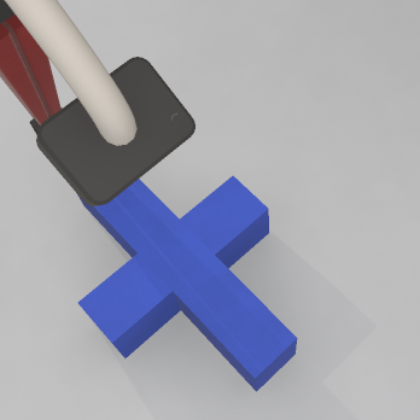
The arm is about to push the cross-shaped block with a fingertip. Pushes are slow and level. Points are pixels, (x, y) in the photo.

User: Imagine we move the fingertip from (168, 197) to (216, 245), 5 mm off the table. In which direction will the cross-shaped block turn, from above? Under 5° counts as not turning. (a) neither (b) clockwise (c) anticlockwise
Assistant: b
